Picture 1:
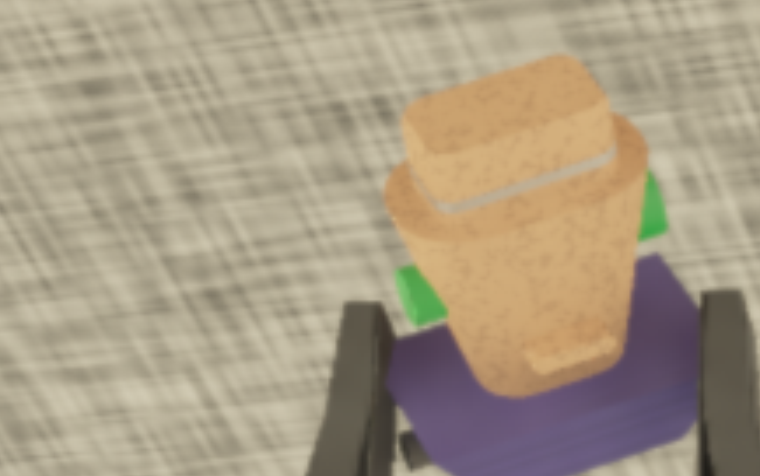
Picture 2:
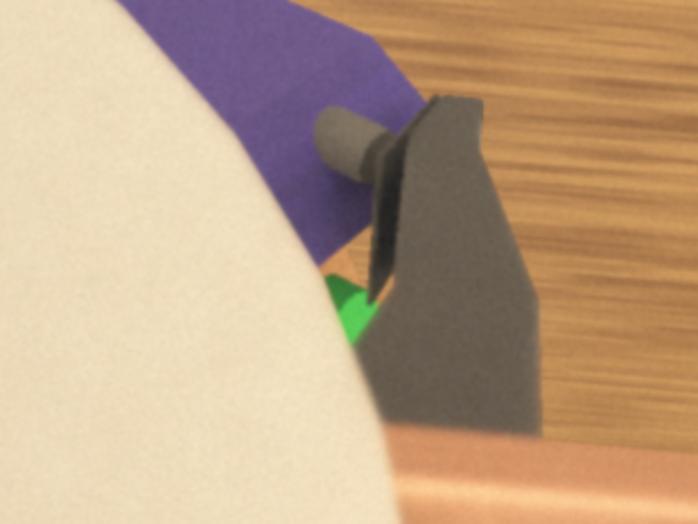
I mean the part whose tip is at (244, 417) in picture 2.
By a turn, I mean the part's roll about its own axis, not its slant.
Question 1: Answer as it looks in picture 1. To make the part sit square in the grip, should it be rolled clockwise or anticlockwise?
Clockwise
